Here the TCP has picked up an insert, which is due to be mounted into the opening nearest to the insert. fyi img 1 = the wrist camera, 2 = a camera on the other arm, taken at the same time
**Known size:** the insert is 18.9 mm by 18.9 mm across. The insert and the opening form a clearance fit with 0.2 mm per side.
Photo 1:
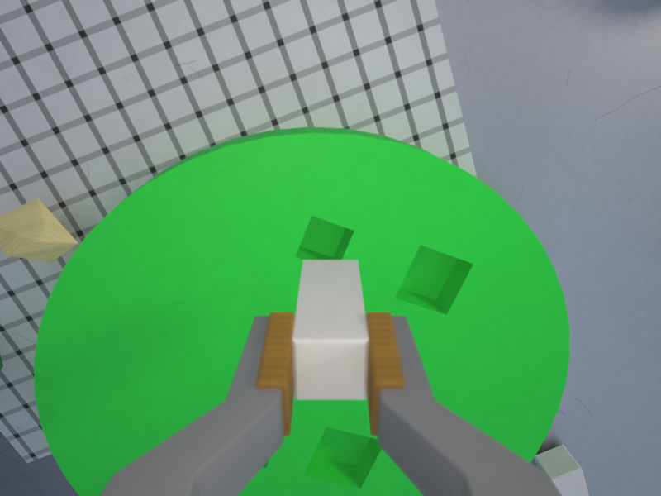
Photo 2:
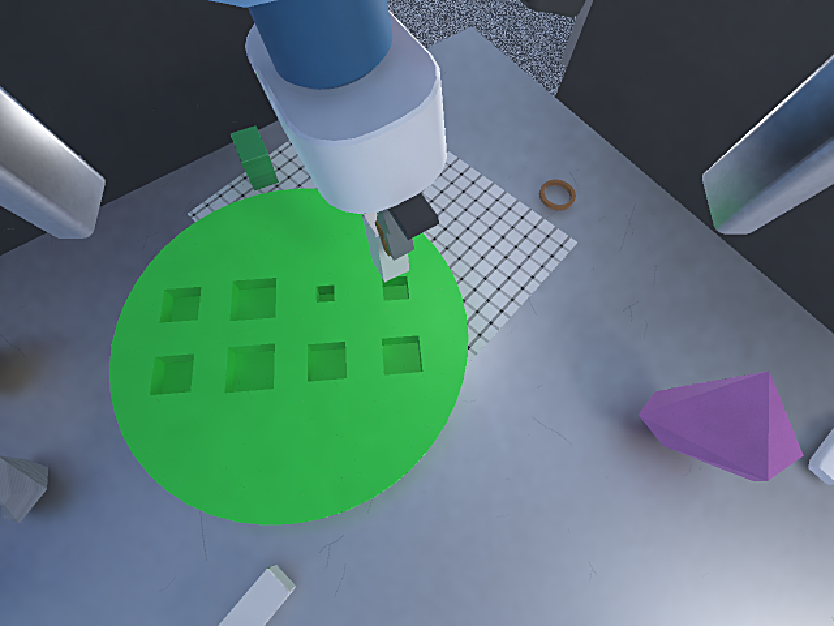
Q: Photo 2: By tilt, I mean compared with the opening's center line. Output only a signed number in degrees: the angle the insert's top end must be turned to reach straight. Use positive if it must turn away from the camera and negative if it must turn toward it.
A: -4.9

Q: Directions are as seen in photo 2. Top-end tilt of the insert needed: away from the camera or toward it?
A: The top end needs tilting 4.9° toward the camera.

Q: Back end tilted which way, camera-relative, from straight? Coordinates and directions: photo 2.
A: Away from the camera.

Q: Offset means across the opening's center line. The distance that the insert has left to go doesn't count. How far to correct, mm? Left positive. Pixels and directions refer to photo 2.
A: -3.1 mm

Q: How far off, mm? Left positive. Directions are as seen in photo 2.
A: 3.1 mm

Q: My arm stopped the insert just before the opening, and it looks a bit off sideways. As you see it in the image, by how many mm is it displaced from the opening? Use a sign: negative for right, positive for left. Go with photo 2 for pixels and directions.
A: +3.1 mm

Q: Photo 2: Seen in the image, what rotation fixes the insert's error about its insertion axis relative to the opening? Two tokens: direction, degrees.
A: clockwise 22.1

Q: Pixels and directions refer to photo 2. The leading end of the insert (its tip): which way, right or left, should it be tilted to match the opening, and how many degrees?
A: Left, 4.5°

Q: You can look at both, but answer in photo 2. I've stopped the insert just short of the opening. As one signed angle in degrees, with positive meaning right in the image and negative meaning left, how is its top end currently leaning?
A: -4.5°
